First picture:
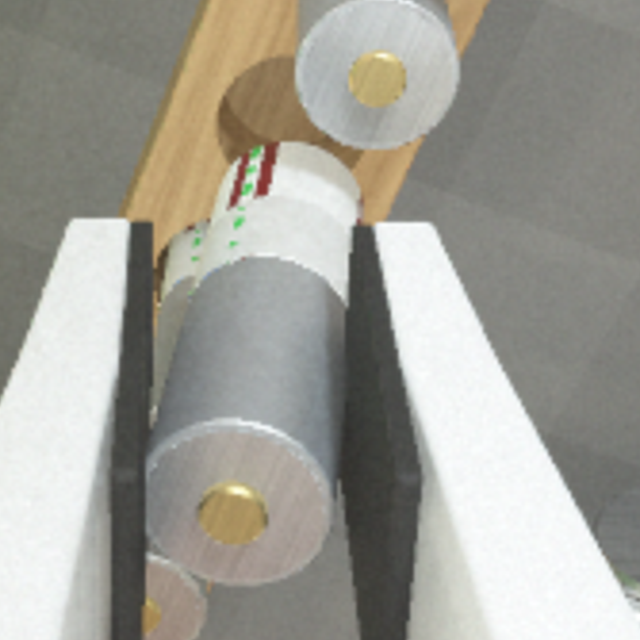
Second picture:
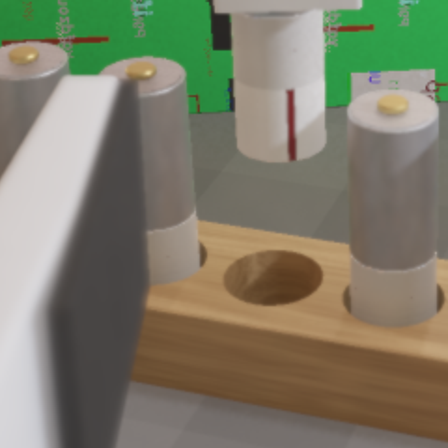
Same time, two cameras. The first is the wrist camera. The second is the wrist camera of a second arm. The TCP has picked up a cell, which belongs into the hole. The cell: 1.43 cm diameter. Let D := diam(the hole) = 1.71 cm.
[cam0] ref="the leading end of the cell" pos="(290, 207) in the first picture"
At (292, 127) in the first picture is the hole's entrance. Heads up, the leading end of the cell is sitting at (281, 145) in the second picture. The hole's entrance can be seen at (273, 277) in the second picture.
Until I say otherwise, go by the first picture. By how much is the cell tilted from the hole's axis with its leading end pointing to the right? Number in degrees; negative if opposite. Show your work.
Leading end at (290, 207)
50 mm back along its center line: (234, 508)
If it were straight, that would be at (279, 515)
The difference has a component of 46.0 px to the left
At about 14.13 px/mm, that's 46.0 / 14.13 = 3.3 mm
Its rear end leans asin(3.3 / 50) = 4° that way, so its leading end points to the right
Answer: 4

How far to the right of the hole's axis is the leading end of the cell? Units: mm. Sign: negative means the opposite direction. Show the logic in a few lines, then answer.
Leading end at (290, 207), hole at (292, 127)
Gap along the axis ≈ 25.5 mm
Pushed straight in, it lands at (293, 107)
Its miss has a component of 0.5 px to the right
Scale that way ≈ 9.01 px/mm
Offset = 0.5 / 9.01 = 0.1 mm
Answer: 0.1

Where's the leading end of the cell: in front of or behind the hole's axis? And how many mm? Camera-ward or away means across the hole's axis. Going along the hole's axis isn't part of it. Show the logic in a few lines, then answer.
The first picture: leading end at (290, 207), hole at (292, 127)
The second picture: leading end at (281, 145), hole at (273, 277)
Let g be the gap along the axis, d the offset away from the first picture's camera, and s the offset to the right in the first picture
s ≈ 0.1 mm
In the first picture it looks 7.8 mm out along the axis: 0.39 g + 0.92 d = 7.8
In the second picture it looks 21.2 mm out along the axis: 0.83 g + 0.02 d - 0.55 s = 21.2
Solving: g = 25.7 mm, d = -2.4 mm
Answer: in front, 2.4 mm

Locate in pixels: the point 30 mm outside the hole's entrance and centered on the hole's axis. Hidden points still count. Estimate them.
(288, 250)

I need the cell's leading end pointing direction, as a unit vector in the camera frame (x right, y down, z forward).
[0.12, -0.46, 0.88]

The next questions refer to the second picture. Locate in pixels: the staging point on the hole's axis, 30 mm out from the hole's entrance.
(265, 120)

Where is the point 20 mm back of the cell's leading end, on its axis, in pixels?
(277, 29)

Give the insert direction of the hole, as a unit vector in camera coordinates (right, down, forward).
[0.01, 0.88, 0.47]

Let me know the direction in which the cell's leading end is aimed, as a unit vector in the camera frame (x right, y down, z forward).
[0.00, 0.91, 0.41]

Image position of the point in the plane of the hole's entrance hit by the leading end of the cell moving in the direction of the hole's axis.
(287, 276)

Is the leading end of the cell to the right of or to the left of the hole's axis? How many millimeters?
right, 2.3 mm

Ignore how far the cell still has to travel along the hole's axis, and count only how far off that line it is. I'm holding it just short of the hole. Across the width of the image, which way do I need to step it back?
To the left.
